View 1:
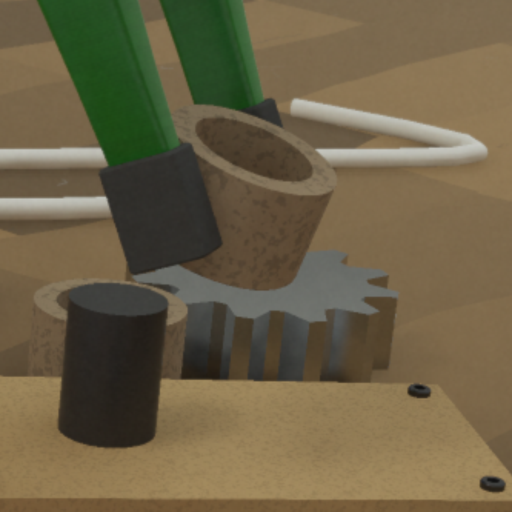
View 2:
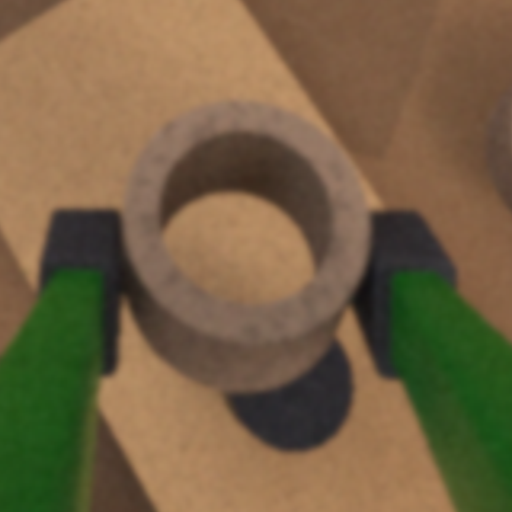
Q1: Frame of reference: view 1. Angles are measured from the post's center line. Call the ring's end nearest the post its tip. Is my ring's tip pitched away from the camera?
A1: Yes.
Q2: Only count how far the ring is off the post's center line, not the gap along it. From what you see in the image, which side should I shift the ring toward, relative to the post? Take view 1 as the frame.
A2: The left
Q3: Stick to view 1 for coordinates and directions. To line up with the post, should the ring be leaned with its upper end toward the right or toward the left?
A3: Its upper end should be leaned toward the left.
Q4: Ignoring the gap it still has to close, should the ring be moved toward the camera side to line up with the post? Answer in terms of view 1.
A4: Yes
